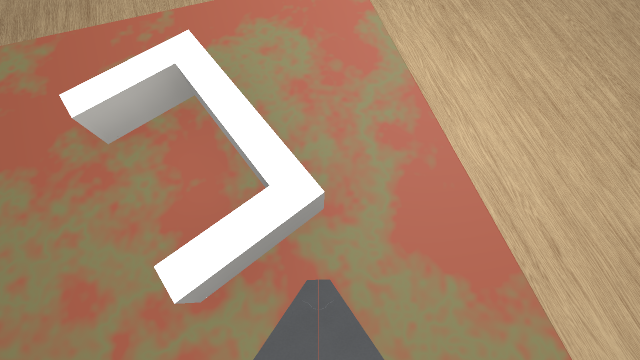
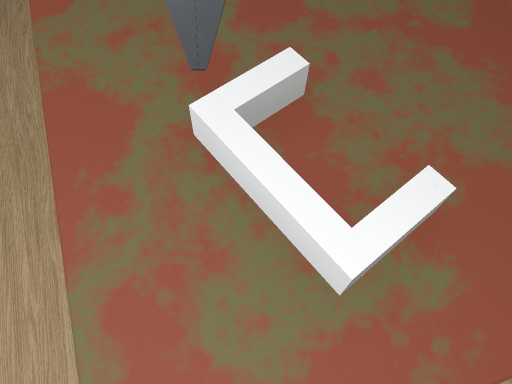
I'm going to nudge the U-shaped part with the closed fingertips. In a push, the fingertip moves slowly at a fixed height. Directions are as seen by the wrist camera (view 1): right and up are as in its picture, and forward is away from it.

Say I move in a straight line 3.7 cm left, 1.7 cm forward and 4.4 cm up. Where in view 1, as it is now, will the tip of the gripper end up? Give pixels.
[256, 205]

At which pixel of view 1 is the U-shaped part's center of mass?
[211, 141]

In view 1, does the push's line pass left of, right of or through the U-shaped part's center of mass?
Through it

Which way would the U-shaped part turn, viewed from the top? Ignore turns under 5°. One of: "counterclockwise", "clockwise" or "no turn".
no turn

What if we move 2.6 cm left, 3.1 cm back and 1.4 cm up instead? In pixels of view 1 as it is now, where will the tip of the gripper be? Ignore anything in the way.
[257, 283]
